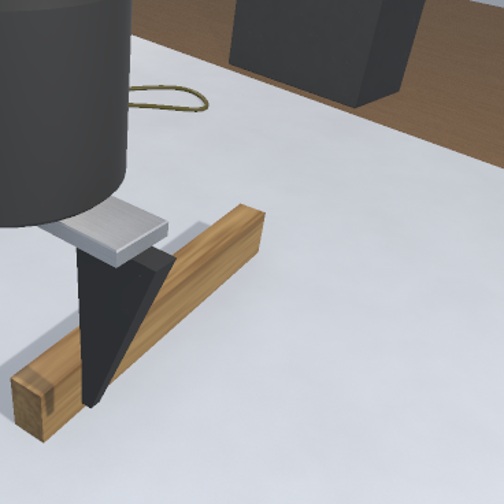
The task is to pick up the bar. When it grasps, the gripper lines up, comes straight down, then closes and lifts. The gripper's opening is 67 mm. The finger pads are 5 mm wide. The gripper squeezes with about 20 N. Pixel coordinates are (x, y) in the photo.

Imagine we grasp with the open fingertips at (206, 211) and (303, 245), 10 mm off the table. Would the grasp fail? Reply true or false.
true
